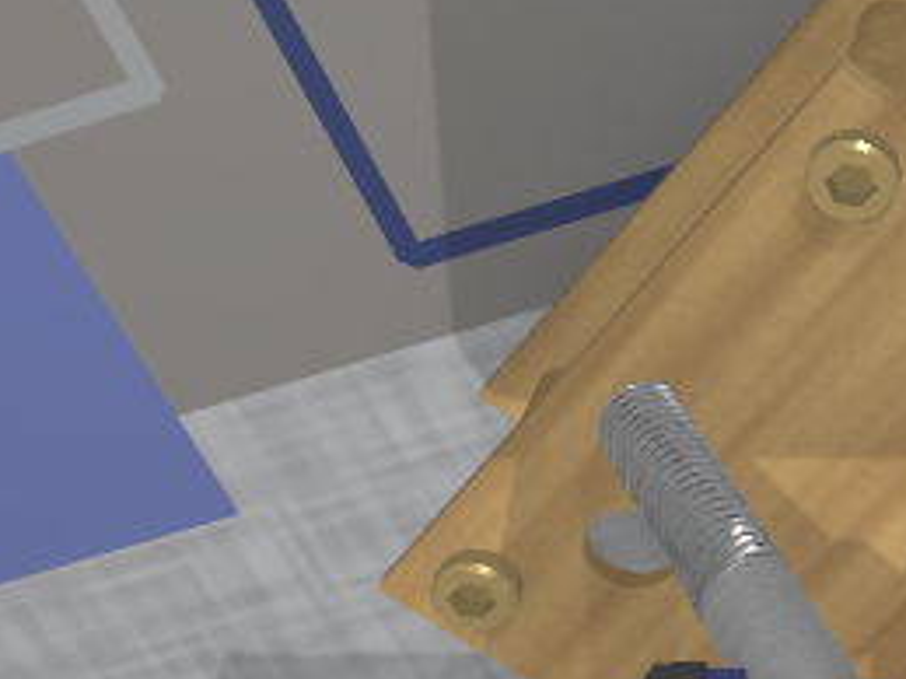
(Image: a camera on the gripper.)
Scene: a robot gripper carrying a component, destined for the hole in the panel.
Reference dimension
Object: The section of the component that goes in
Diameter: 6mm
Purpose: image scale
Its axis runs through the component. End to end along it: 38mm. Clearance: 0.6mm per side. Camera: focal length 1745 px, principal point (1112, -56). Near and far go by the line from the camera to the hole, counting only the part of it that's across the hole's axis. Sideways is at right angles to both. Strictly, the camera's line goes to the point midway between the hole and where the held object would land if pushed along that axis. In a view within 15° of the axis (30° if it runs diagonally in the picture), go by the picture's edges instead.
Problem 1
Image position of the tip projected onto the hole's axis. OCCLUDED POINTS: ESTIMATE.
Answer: (622, 576)
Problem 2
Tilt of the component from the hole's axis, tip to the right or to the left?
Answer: left
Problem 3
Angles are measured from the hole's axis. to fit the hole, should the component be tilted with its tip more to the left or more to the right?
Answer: right
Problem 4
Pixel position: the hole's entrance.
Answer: (631, 549)
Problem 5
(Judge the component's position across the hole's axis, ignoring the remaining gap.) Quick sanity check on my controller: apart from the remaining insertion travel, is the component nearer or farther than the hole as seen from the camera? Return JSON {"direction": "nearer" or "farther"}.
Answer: {"direction": "nearer"}
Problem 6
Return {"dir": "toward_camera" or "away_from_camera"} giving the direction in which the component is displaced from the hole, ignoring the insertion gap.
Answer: {"dir": "toward_camera"}
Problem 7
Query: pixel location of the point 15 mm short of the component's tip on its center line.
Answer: (717, 547)
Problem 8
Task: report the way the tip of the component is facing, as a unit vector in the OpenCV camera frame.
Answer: [-0.54, -0.34, 0.77]
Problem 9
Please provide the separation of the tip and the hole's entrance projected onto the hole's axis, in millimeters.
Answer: 2.8
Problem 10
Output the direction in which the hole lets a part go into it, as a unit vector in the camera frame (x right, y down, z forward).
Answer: [-0.02, -0.37, 0.93]
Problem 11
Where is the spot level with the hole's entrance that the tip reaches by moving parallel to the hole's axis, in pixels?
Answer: (647, 391)
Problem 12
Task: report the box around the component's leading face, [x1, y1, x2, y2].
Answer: [596, 379, 678, 452]
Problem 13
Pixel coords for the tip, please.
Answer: (637, 415)
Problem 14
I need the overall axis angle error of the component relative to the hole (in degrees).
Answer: 31.8
